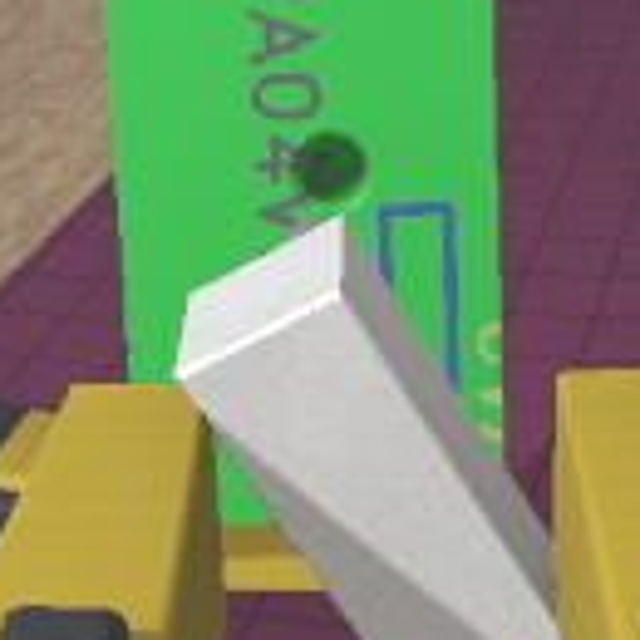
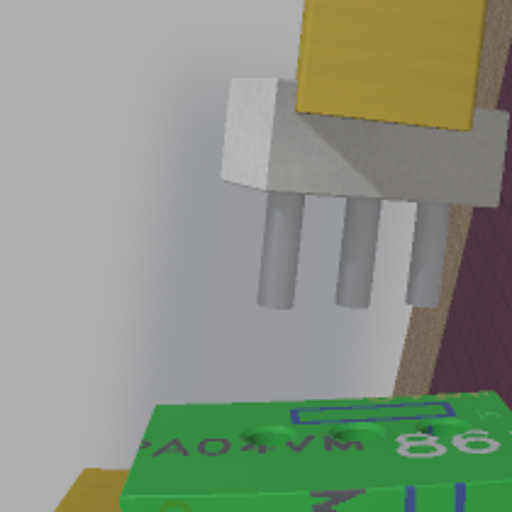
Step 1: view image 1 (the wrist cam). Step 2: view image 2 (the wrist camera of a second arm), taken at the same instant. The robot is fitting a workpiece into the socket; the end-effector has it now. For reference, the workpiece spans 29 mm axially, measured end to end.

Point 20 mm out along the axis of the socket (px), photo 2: (354, 287)
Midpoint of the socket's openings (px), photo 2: (356, 431)

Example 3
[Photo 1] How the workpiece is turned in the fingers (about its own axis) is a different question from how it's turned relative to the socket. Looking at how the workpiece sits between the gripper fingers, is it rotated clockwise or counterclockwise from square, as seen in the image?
Counterclockwise

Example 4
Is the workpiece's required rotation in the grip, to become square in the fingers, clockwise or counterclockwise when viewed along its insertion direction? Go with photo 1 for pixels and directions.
Clockwise
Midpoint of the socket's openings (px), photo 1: (338, 297)
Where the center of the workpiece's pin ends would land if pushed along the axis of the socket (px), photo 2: (354, 420)

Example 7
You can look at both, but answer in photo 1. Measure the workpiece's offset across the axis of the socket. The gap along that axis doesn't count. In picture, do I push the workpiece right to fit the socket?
No

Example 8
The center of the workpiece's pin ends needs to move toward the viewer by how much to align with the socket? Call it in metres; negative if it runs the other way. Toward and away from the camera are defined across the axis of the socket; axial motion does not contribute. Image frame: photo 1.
-0.0003

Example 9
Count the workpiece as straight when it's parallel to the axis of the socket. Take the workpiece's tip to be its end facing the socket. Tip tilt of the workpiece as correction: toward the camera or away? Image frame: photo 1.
As correction, the tip should be tilted 7.7° away from the camera.

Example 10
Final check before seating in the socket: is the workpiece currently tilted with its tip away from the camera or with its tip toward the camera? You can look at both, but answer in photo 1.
It is tilted with its tip 7.7° toward the camera.

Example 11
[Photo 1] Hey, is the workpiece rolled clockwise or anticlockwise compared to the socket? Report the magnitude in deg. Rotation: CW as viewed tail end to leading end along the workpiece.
Anticlockwise, 27.9°

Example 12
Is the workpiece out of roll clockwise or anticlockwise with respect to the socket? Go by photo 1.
Anticlockwise
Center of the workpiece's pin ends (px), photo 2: (352, 305)
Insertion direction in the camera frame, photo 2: [0.03, 0.99, 0.14]
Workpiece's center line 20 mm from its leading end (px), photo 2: (368, 159)
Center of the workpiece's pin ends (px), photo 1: (388, 355)
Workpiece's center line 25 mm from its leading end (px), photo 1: (393, 509)
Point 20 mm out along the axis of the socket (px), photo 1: (332, 368)
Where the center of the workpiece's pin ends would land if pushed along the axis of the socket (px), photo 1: (388, 296)
